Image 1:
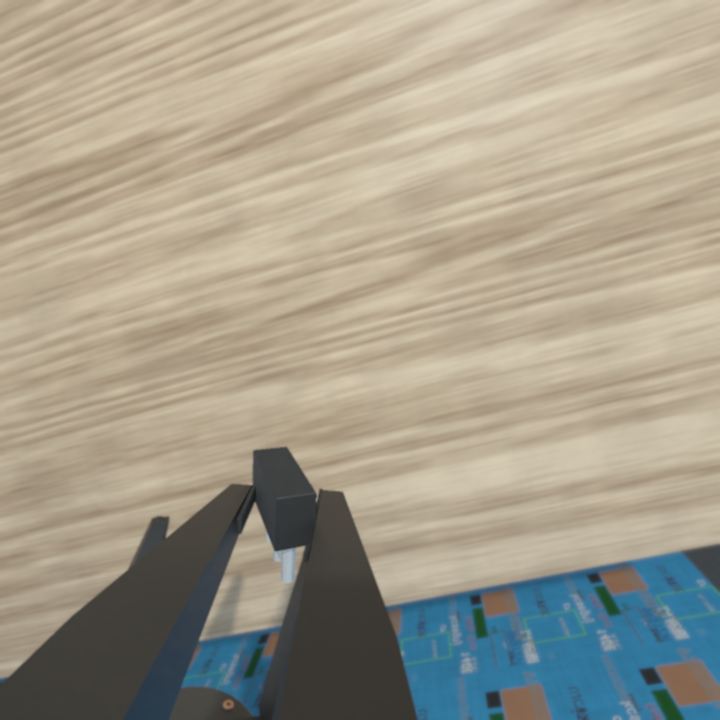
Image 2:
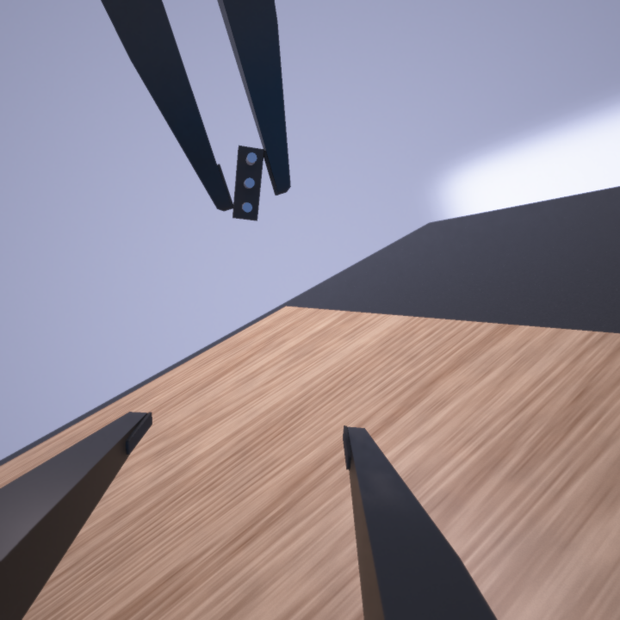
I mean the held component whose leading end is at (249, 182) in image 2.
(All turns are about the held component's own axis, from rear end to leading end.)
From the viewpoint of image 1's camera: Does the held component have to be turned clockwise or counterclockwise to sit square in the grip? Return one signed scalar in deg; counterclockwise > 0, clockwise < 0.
-24

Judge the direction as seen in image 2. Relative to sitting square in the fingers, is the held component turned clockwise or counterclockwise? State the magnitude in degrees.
clockwise, 24°
